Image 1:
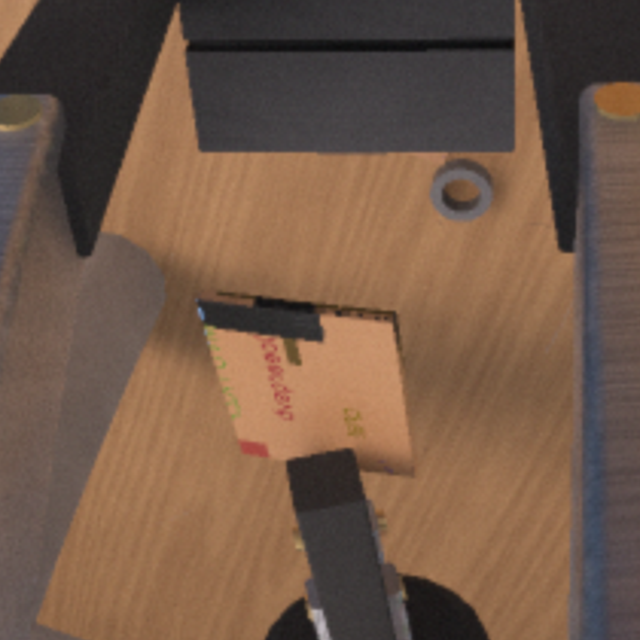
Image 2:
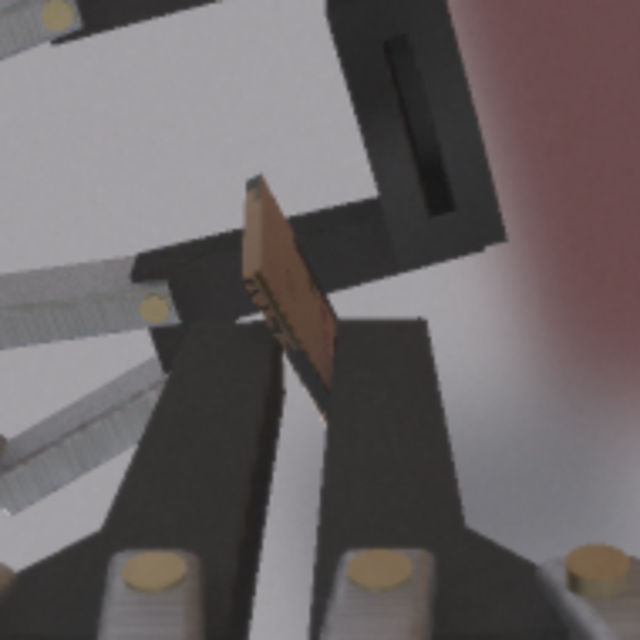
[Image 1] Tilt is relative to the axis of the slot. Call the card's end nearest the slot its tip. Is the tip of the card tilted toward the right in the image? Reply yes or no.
no
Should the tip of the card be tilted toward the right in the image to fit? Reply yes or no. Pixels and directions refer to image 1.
yes
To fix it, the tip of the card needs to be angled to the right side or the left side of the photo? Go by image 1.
It needs to be angled to the right side.
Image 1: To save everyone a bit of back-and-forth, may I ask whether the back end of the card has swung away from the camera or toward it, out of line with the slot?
Away
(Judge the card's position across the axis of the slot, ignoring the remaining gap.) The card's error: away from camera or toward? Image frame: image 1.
Toward the camera.
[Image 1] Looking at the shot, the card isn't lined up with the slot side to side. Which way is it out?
Left
